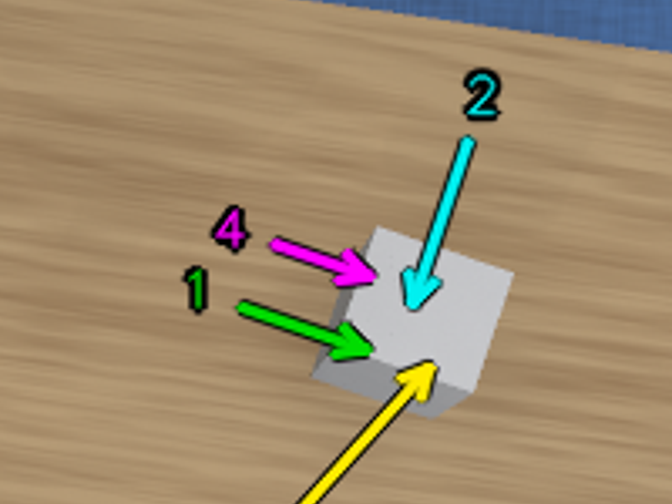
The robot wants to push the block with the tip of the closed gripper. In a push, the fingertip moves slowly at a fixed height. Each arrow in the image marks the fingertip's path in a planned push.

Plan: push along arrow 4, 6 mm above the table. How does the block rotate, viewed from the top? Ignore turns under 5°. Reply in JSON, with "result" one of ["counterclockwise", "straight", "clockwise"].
{"result": "clockwise"}
